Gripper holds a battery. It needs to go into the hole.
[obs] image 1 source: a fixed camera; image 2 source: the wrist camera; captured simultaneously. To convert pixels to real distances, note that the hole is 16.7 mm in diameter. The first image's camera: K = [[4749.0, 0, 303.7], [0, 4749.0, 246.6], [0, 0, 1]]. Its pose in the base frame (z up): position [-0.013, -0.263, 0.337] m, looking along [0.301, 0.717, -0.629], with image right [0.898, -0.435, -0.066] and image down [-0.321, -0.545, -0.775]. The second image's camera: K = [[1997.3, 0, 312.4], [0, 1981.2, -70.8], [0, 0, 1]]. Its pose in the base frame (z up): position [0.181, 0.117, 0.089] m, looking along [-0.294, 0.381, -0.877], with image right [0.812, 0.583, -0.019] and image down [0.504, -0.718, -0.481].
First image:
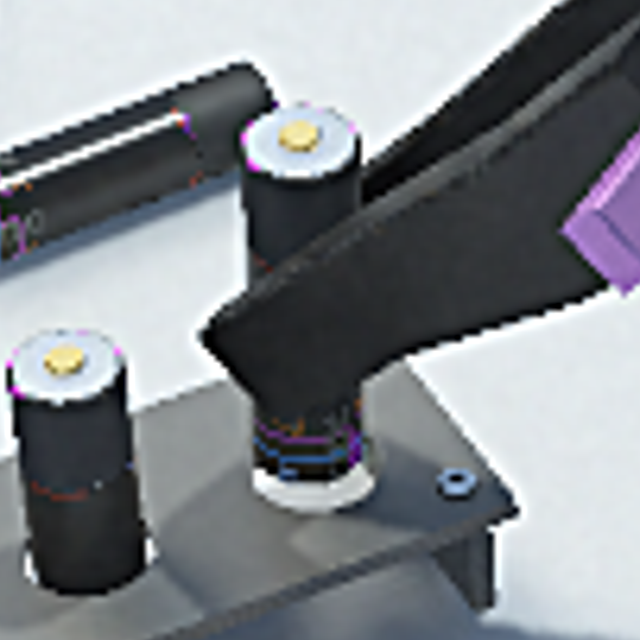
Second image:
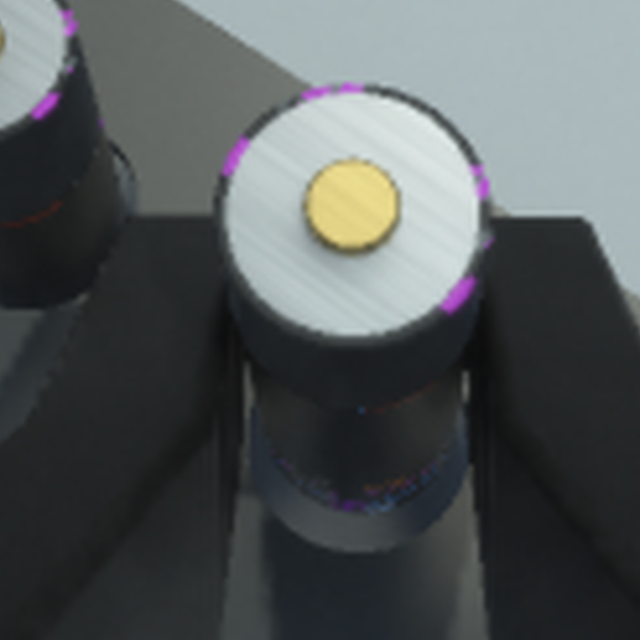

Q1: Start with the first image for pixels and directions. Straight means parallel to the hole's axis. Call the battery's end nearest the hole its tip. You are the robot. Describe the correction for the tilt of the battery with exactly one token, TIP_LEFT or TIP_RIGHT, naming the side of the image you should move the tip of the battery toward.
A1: TIP_RIGHT
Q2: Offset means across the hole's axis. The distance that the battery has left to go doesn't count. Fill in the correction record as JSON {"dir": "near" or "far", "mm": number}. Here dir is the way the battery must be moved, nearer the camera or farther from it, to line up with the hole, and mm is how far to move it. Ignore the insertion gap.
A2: {"dir": "near", "mm": 0.6}
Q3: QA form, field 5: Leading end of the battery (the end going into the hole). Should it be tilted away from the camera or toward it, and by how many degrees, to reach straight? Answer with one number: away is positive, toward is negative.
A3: -2°
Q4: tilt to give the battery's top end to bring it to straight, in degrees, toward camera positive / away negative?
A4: -2°
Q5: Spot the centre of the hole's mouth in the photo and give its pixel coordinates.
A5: [316, 465]
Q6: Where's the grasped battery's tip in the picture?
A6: [308, 448]
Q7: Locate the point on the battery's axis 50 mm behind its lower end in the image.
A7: [300, 141]
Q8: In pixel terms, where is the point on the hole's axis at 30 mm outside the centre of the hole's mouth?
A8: [301, 281]
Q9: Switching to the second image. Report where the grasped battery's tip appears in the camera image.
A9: [359, 415]
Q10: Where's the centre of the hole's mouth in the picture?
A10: [358, 437]
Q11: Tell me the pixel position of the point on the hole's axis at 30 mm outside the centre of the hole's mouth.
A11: [359, 312]
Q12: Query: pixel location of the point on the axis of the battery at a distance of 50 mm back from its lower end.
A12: [352, 211]
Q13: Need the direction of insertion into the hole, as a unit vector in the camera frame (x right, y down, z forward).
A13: [0.02, 0.48, 0.88]
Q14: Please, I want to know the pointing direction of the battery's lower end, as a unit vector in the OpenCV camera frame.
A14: [0.03, 0.43, 0.90]
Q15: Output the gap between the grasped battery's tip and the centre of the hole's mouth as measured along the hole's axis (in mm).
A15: 2.4 mm
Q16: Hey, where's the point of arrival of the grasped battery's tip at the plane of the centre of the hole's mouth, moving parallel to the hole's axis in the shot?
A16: [359, 423]
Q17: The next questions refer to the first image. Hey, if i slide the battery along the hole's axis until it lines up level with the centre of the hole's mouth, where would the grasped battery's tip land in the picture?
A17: [309, 462]
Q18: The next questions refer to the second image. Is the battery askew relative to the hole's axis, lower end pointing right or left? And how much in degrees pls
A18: Right, 1°
